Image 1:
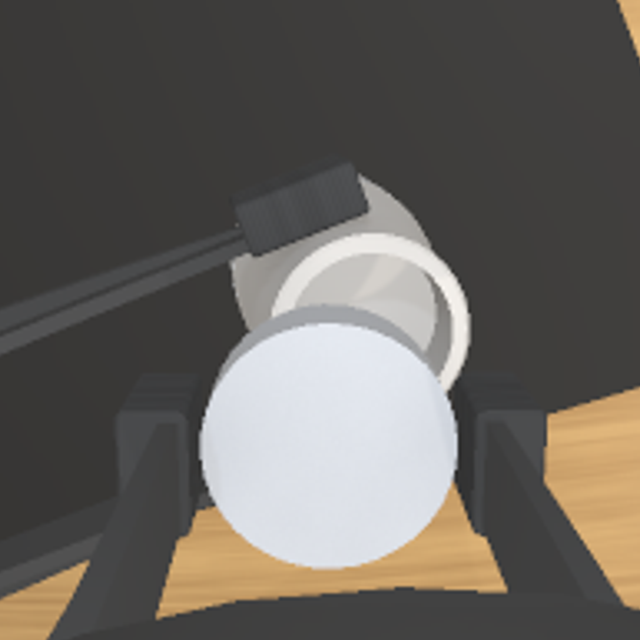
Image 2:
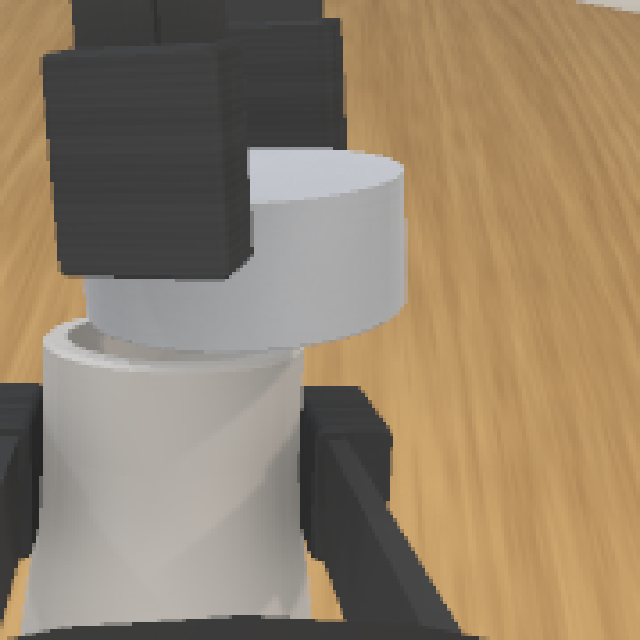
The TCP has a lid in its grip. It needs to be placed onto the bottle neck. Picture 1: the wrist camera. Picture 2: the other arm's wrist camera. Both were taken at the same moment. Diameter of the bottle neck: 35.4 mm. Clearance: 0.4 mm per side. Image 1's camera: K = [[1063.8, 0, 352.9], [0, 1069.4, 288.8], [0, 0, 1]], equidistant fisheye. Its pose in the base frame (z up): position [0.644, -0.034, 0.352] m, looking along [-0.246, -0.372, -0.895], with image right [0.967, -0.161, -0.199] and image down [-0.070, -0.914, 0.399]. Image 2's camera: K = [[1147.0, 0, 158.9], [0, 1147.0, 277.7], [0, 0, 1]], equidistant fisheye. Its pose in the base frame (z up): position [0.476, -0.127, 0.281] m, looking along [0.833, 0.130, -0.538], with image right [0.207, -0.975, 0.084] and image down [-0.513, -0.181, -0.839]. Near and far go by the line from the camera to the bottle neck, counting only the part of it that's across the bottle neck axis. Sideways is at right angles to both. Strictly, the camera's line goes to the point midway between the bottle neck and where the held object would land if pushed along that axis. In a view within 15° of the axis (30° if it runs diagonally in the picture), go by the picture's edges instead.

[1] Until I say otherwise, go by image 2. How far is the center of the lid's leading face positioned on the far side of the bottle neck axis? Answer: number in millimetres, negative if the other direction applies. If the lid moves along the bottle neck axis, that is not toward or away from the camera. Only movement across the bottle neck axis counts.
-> -11.9

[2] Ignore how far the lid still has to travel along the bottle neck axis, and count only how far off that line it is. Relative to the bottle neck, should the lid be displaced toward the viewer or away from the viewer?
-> Away from the viewer

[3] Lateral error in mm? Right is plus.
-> 9.3 mm

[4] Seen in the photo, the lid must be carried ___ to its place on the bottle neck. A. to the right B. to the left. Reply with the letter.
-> B

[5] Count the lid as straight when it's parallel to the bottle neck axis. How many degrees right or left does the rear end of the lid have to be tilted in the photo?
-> 5° right.

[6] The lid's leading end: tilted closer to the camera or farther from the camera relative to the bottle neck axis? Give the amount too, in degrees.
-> Farther, 5°

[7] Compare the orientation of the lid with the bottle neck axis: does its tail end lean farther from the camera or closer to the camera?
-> Closer
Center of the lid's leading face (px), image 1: [327, 420]
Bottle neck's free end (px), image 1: [371, 335]
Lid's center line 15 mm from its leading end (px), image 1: [329, 448]
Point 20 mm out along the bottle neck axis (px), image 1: [392, 369]
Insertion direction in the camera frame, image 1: [-0.15, -0.21, 0.97]
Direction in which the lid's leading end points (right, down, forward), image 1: [-0.04, -0.17, 0.99]
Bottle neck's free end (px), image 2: [173, 335]
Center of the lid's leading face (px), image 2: [246, 302]
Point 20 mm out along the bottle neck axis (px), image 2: [176, 188]
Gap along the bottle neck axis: 7.2 mm
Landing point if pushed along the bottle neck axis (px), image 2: [244, 358]
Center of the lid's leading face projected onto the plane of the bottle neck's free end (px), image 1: [322, 406]

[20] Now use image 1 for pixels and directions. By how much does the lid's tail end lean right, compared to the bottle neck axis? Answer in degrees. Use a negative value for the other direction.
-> -4

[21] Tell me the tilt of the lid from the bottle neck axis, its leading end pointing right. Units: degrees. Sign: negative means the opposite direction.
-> 4

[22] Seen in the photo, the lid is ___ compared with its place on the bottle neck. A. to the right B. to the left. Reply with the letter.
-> B

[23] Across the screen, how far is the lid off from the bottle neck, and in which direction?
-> 13.1 mm to the left

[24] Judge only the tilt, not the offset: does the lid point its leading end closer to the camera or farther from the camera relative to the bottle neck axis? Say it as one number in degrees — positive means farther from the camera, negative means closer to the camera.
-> 5

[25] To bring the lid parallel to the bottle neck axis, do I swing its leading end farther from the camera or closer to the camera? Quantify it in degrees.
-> Closer, 5°
